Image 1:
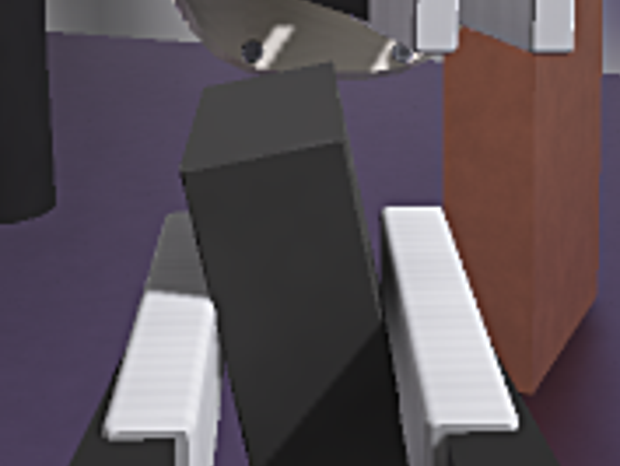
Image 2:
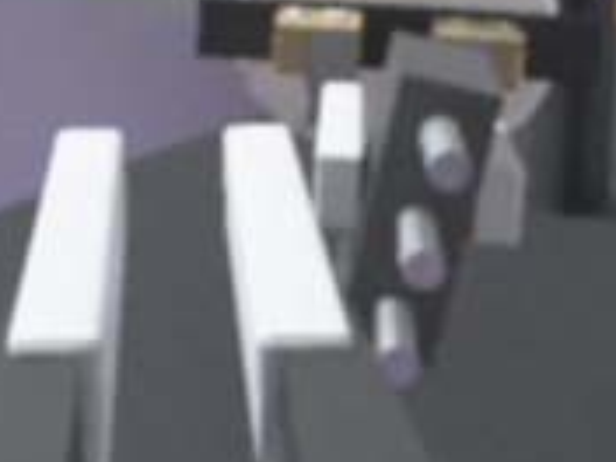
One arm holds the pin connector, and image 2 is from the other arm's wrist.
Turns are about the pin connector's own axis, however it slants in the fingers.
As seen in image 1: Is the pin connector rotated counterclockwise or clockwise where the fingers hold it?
counterclockwise

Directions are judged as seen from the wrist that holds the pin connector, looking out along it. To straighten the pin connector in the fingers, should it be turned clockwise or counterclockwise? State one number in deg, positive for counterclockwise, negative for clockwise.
-10

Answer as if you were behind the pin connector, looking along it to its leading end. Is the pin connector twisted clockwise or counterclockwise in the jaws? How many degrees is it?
10° counterclockwise

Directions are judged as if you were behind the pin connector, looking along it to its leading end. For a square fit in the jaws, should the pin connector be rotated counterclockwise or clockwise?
clockwise
